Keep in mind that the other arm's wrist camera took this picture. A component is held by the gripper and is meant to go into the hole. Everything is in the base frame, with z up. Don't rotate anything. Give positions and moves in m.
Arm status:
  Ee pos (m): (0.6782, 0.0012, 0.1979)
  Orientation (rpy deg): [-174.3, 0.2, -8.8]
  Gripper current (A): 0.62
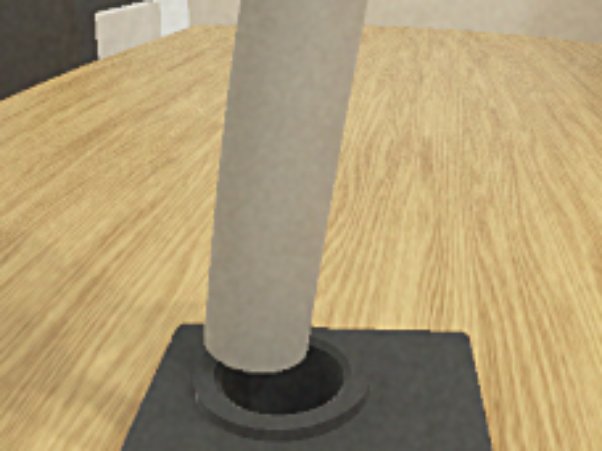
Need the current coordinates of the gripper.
(0.6782, 0.0012, 0.1979)
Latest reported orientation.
[-174.3, 0.2, -8.8]
